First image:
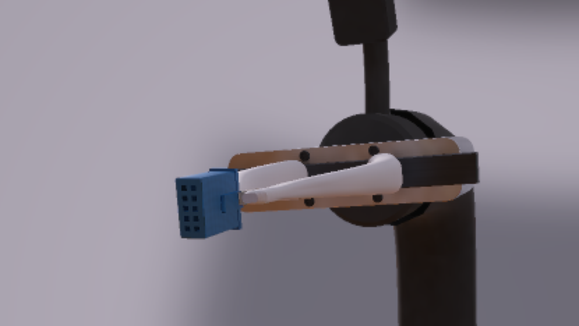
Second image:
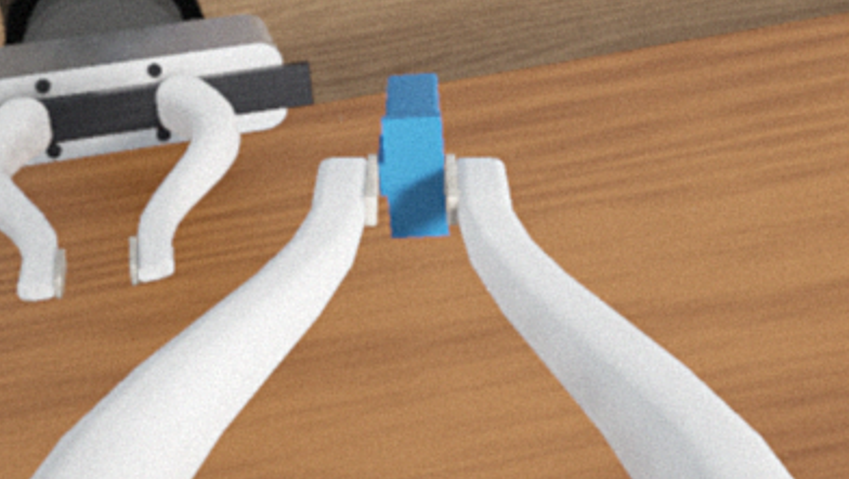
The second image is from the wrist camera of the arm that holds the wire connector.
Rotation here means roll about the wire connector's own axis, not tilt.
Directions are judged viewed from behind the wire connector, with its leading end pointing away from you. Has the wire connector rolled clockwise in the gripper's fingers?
no
